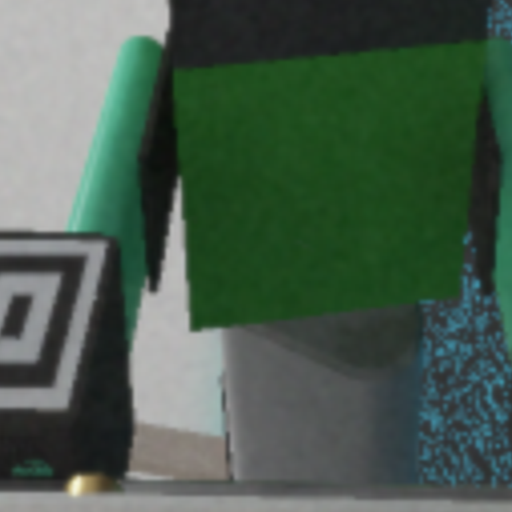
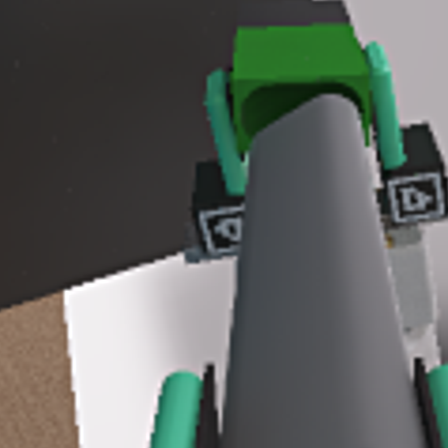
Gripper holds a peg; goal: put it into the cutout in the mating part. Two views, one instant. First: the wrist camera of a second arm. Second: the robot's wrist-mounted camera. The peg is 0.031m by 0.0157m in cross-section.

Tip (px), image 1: [316, 293]
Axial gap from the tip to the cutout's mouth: 6.9 mm
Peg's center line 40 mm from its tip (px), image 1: [321, 456]
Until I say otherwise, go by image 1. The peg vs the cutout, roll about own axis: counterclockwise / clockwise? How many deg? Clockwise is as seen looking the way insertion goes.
Counterclockwise, 31 degrees
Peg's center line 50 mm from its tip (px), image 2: [308, 241]
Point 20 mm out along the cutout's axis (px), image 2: [305, 146]
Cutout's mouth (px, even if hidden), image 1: [315, 238]
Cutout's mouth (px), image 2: [302, 114]
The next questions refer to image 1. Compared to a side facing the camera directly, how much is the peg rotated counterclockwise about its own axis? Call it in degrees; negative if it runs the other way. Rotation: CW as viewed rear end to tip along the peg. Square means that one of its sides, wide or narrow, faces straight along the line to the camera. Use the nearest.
+24
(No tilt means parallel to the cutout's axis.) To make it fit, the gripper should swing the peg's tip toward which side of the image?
Right
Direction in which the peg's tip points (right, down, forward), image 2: [0.01, -0.28, 0.96]
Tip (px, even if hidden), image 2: [304, 136]
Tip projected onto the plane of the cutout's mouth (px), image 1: [317, 261]
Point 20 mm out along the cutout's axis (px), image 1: [313, 328]
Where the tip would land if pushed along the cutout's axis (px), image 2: [303, 125]
